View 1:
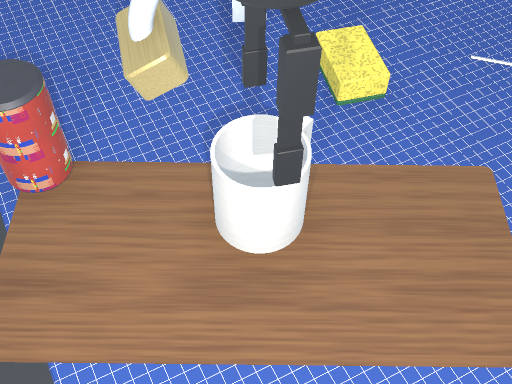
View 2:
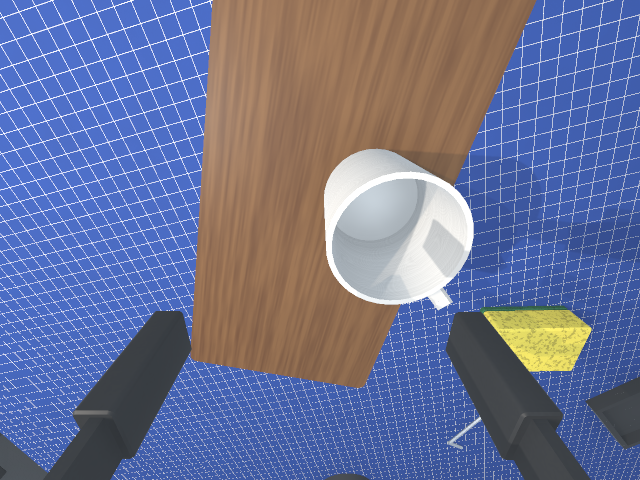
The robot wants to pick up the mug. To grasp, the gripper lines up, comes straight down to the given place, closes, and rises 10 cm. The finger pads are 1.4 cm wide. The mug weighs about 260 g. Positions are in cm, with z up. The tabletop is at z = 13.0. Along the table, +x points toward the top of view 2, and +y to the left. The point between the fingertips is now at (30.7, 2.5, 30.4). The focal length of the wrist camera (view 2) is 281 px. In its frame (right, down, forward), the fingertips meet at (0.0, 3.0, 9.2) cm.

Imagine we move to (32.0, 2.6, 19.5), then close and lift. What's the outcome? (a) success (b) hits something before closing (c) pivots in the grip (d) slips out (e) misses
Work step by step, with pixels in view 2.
Open fingertips: (252, 198) and (382, 199)
Their height above the table: 6.5 cm
Way in: clear.
The fingers overlap it by 3.1 cm from their tips.
Width at the pads: 0.8 cm
Once gripped, the pads press on it about 10° from head-on.
Weight: about 260 g
Center of mass: (384, 219), 4.7 cm horizontally from the middle of where it's gripped
The pads can hold that.
Answer: a
